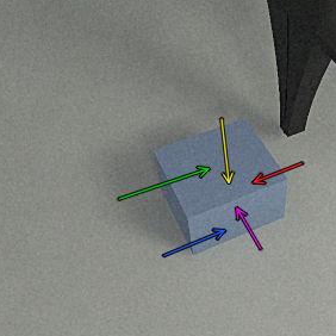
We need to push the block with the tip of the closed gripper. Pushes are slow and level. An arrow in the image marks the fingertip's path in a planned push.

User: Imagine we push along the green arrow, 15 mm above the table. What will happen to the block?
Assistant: It slides, and turns clockwise by about 25° (seen from above).
